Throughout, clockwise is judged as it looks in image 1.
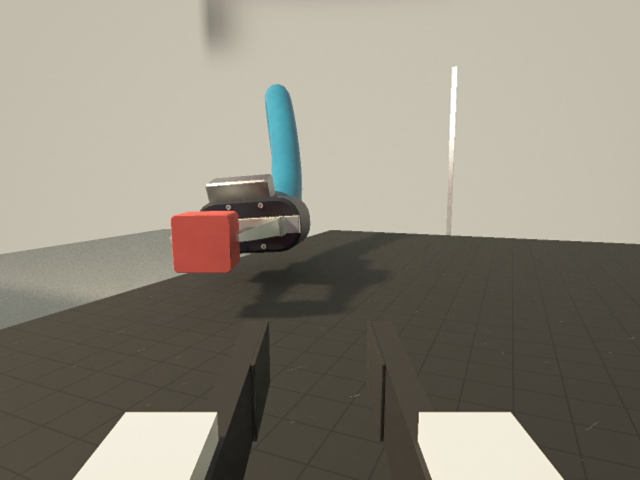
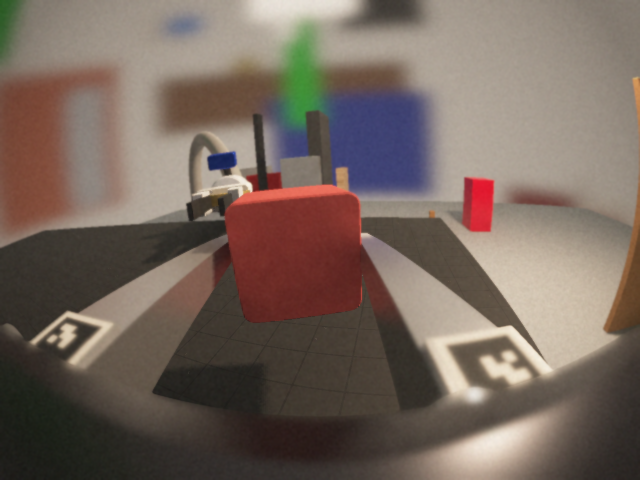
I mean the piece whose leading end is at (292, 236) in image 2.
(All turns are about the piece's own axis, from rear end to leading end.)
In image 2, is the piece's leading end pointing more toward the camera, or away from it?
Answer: away
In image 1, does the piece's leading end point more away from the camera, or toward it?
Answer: toward
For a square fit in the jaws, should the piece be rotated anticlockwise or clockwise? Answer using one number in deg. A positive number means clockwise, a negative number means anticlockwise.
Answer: -4
